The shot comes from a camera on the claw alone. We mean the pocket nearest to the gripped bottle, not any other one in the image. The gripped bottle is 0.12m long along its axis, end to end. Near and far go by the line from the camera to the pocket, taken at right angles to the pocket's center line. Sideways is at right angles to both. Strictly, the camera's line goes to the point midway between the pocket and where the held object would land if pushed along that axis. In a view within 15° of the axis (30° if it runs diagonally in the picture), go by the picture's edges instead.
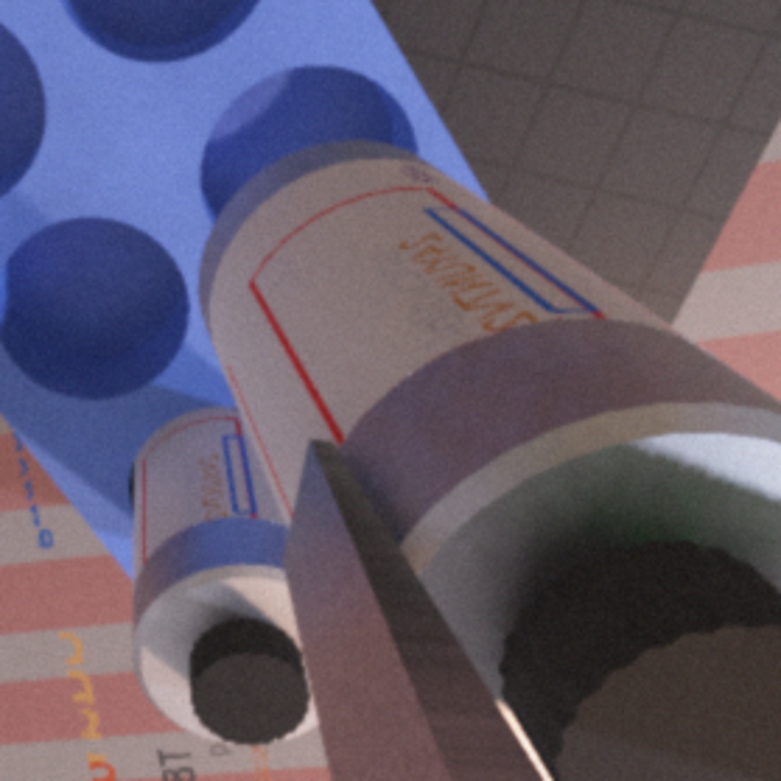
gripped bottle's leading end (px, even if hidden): [333, 273]
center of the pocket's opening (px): [307, 174]
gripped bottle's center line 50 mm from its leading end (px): [424, 388]
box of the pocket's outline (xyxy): [200, 65, 417, 274]
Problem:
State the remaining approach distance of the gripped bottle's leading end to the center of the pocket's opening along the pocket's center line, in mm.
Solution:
Can't tell exactly from this far: about 63 to 92 mm. A closer look would help.
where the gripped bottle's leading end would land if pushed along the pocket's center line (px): [281, 171]
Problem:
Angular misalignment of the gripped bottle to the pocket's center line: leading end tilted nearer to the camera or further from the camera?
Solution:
nearer
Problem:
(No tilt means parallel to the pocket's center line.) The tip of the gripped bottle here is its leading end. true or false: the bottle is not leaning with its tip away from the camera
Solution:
true
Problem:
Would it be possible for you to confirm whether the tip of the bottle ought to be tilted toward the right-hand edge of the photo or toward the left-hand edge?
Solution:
It ought to be tilted toward the right-hand edge.
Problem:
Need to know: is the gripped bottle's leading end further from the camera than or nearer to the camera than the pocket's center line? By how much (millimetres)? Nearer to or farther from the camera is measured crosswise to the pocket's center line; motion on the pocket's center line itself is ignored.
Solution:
nearer, 4.0 mm
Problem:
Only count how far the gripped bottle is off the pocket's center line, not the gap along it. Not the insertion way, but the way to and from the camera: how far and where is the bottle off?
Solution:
4.0 mm too close to the camera
